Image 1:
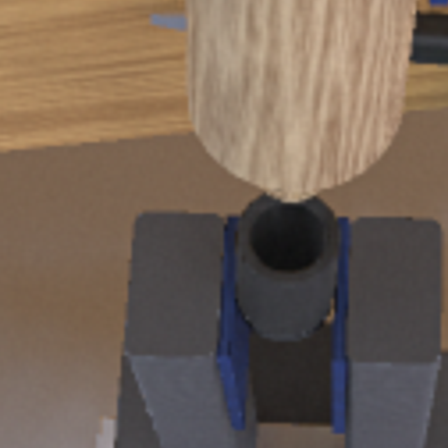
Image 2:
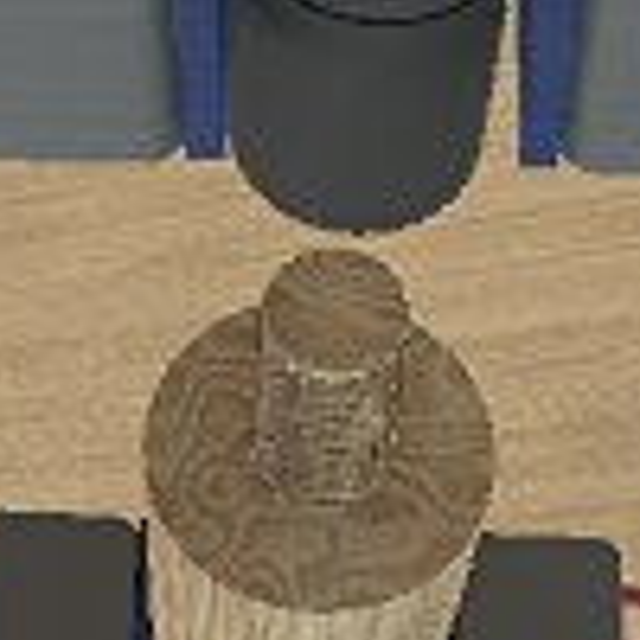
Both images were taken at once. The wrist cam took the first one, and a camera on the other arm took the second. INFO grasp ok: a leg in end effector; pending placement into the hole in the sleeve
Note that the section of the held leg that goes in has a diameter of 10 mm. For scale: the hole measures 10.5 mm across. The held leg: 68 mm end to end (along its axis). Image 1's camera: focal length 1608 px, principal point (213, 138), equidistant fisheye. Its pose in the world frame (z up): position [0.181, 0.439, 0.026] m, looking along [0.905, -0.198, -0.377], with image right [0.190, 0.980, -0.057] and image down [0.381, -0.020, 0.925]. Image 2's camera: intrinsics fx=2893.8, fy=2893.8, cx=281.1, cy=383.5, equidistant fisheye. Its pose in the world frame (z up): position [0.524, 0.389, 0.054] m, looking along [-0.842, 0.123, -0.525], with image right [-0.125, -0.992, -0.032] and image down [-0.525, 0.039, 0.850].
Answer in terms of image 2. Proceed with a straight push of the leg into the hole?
Yes. It's lined up and straight, so slide it straight in.

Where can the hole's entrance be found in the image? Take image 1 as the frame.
(288, 235)

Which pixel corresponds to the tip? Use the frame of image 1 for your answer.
(291, 167)

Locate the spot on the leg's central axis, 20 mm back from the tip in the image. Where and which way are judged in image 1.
(295, 94)

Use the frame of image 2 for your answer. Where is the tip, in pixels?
(335, 310)

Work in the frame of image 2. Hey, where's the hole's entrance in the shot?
(355, 128)

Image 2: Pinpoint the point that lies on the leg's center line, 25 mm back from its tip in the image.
(316, 479)

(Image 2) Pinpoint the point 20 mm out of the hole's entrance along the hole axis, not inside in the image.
(336, 296)

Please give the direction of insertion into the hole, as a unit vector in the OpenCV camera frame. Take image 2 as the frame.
[0.04, -0.46, -0.89]

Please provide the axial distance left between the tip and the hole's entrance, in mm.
21.8 mm

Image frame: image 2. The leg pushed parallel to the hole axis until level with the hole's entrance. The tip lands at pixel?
(355, 128)

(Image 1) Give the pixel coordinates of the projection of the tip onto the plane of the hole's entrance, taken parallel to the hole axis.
(287, 235)
